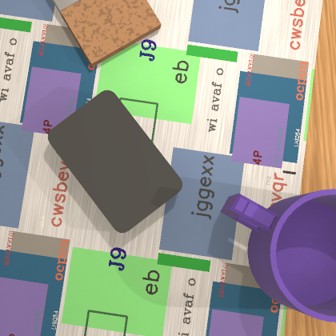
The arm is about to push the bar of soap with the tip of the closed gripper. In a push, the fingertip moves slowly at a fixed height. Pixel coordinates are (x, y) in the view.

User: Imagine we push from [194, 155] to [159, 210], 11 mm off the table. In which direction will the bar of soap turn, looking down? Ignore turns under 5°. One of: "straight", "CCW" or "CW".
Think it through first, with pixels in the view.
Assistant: In the view, it goes mostly down.
The center of mass is at [114, 162].
The push's line passes right of the center of mass.
Pushing down, right of the center of mass, turns it clockwise.
Answer: CW
